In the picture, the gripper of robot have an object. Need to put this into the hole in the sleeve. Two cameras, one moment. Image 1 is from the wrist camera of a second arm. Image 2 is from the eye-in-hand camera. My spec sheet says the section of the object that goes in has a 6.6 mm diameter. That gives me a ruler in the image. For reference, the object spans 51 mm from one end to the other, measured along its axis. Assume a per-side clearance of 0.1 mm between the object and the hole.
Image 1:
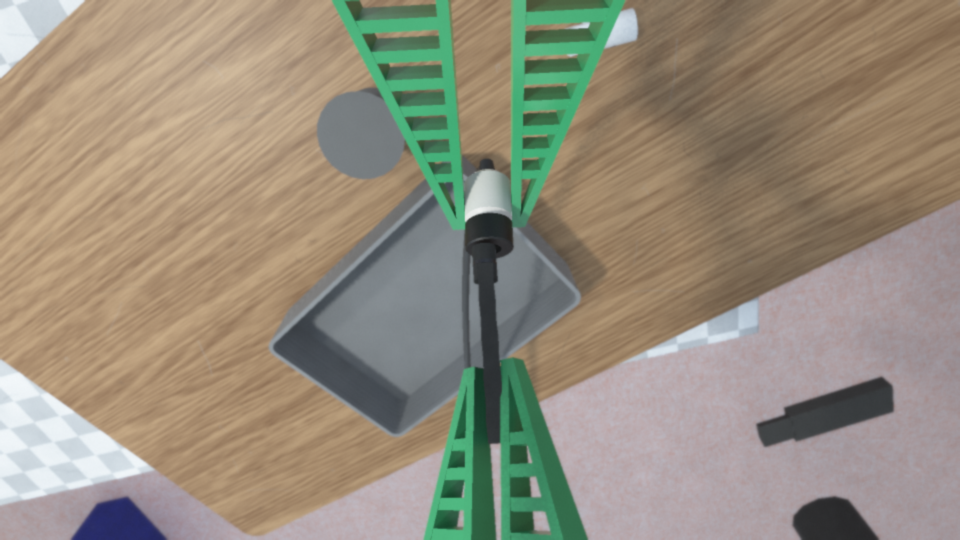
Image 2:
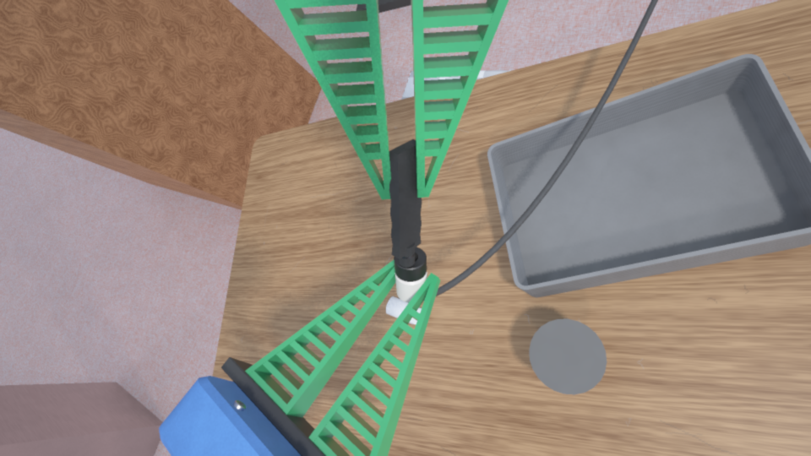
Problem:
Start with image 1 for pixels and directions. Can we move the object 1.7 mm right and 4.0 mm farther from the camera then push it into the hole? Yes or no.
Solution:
No. Tilt the object's rear end 2° left and 5° closer to the camera, pivoting on its tip. Then make that move, and slide it straight in.
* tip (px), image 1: [483, 247]
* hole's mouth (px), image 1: [489, 249]
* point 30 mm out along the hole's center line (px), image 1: [493, 352]
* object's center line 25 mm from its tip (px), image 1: [489, 336]
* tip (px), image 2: [406, 262]
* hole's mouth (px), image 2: [410, 256]
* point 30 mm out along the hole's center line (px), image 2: [407, 200]
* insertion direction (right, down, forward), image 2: [0.05, 0.74, 0.67]
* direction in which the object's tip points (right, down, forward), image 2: [0.01, 0.80, 0.60]
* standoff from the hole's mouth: 1.2 mm
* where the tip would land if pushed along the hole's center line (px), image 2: [406, 264]
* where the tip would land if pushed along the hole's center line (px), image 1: [483, 243]

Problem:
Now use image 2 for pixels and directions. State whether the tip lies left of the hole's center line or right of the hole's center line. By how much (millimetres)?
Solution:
1.5 mm left
